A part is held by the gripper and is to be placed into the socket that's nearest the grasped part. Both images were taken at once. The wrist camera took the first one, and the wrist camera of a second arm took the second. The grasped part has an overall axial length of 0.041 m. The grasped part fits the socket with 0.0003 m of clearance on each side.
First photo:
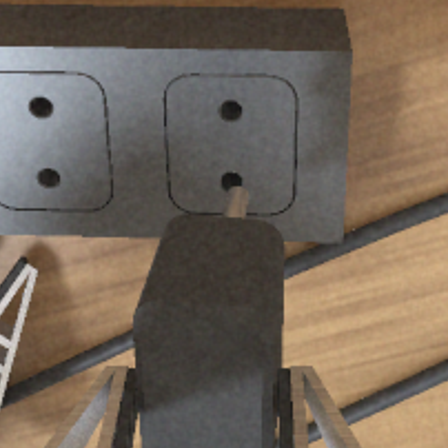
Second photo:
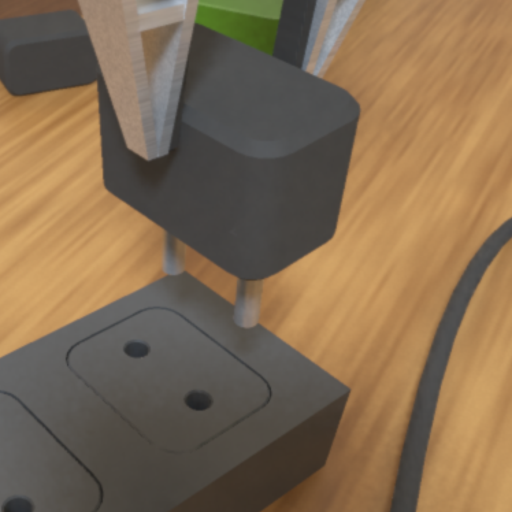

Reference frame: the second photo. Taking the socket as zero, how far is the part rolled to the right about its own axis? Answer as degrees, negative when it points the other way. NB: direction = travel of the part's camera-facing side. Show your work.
Across its tip, its midline runs from (166, 264) to (254, 327)
Matched to the socket, that would run from (166, 264) to (254, 327)
So it's rolled about 0°
Answer: 0
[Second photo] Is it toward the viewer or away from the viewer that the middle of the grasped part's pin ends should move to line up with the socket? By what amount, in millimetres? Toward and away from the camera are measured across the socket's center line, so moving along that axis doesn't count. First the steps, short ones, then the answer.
The second photo: tip at (208, 294), socket at (166, 373)
The first photo: tip at (239, 233), socket at (231, 147)
Let g be the gap along the axis, d the offset away from the second photo's camera, and s the offset to the right in the second photo
s ≈ 6.1 mm
In the second photo it looks 15.0 mm out along the axis: 0.72 g + 0.69 d - 0.02 s = 15.0
In the first photo it looks 16.7 mm out along the axis: 0.55 g - 0.63 d + 0.55 s = 16.7
Solving: g = 22.5 mm, d = -1.5 mm
Answer: 1.5 mm away
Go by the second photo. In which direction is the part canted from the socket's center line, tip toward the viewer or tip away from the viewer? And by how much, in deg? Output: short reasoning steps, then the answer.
Tip at (208, 294)
30 mm back along its center line: (217, 145)
If it were straight, that would be at (230, 140)
The difference has a component of 5.4 px toward the viewer
At about 3.18 px/mm, that's 5.4 / 3.18 = 1.7 mm
Its back end leans asin(1.7 / 30) = 3° that way, so its tip points away from the viewer
Answer: 3 deg away
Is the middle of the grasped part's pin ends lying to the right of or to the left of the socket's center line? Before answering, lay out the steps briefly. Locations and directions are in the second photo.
Tip at (208, 294), socket at (166, 373)
Gap along the axis ≈ 22.6 mm
Pushed straight in, it lands at (196, 382)
Its miss has a component of 30.2 px to the right
Scale that way ≈ 4.93 px/mm
Offset = 30.2 / 4.93 = 6.1 mm
Answer: right
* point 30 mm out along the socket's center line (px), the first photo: (221, 234)
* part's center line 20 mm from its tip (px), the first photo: (224, 306)
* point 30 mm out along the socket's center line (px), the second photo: (179, 252)
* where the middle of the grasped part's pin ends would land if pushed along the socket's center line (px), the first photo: (244, 168)
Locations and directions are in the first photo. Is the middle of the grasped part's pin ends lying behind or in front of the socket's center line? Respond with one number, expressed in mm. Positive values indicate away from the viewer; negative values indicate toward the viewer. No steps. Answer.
5.3
